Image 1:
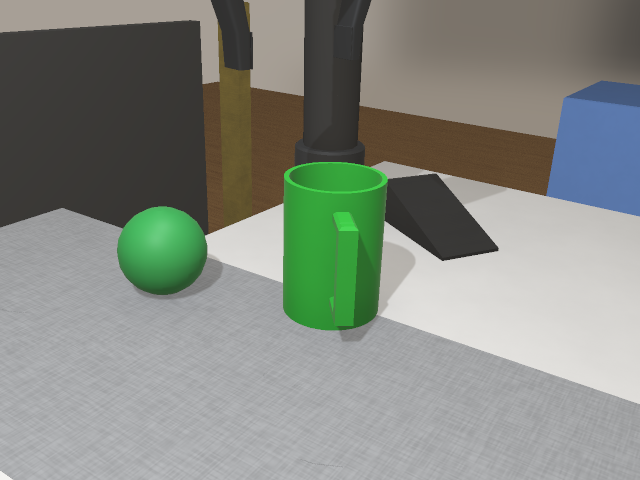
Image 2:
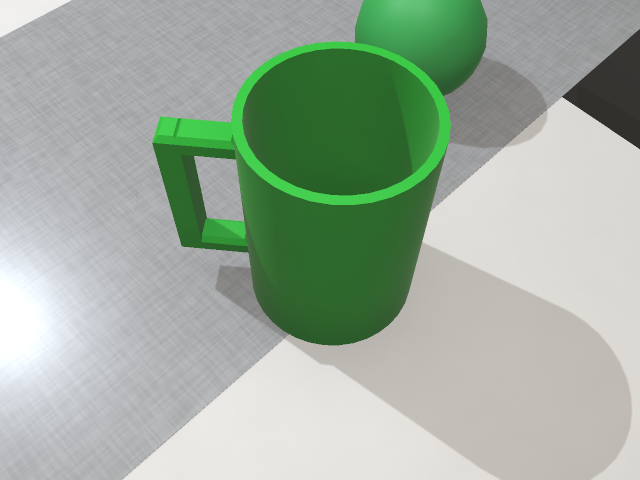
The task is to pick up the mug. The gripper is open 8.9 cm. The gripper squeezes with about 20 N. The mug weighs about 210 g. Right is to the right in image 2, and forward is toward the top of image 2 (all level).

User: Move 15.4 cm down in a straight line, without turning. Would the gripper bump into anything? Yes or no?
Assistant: Yes
